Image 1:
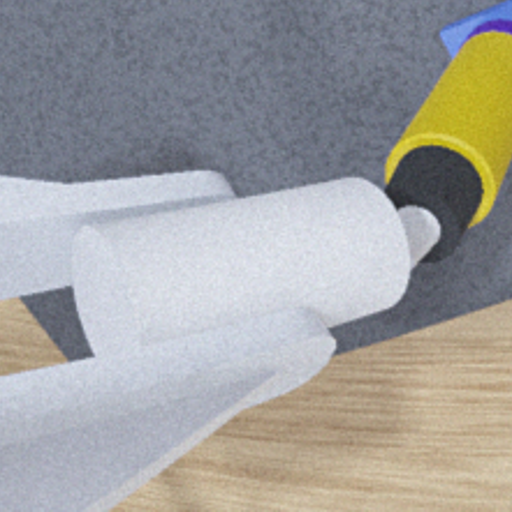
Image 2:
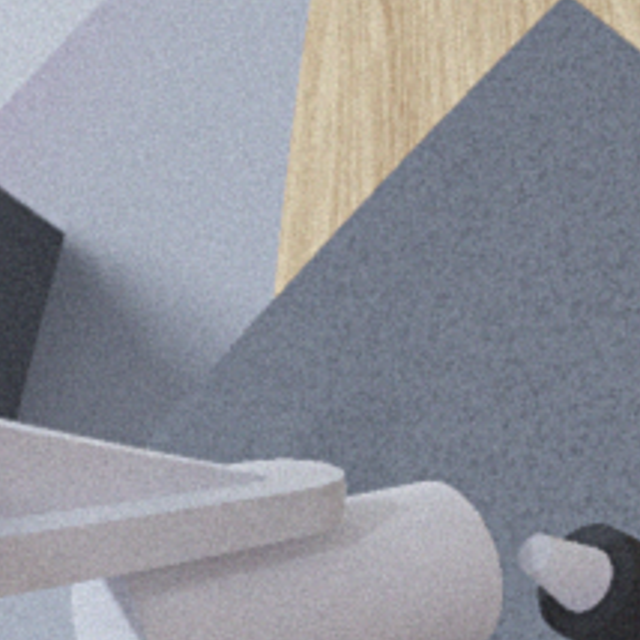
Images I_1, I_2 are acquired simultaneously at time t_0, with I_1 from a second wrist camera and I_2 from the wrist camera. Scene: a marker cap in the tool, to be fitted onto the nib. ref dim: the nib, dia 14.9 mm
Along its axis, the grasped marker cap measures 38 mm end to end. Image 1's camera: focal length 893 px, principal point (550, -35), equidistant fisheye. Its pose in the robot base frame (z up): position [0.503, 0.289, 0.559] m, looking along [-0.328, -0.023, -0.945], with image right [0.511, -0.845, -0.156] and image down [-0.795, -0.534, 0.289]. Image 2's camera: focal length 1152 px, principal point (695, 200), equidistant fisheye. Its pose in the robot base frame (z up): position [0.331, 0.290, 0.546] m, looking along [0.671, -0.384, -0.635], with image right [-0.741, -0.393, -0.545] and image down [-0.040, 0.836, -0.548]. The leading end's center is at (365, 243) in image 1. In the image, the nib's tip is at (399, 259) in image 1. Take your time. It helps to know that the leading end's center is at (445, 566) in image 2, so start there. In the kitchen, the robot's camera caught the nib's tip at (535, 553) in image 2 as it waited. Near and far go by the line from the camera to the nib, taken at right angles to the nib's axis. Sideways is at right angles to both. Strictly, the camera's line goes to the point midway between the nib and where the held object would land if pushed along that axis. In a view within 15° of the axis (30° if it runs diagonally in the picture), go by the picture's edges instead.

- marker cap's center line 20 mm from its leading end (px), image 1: (236, 276)
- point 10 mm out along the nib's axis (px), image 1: (376, 301)
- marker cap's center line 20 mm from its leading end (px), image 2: (281, 608)
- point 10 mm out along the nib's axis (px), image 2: (470, 518)
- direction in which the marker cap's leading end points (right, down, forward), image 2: [0.62, 0.00, 0.78]
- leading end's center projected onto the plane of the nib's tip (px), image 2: (486, 586)
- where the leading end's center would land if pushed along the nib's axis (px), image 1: (380, 218)

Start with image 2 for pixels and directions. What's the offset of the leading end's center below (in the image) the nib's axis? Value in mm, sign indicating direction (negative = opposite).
6

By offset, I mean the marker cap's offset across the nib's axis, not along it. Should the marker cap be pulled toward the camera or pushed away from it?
pulled

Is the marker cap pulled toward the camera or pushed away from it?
pushed

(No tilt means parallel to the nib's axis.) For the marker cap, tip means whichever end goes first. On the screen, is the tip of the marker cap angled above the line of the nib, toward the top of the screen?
Yes

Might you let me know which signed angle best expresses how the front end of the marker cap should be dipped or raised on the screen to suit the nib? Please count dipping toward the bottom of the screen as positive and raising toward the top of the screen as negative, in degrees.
+33°

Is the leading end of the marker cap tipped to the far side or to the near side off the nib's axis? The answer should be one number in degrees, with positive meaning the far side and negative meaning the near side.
6

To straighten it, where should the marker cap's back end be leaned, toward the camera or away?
It should be leaned away from the camera.

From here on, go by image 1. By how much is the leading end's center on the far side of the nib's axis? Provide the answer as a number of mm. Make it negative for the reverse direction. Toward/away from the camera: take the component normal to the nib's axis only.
-5

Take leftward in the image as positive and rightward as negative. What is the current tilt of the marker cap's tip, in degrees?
-33°

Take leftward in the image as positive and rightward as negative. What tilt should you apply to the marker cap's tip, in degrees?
33°
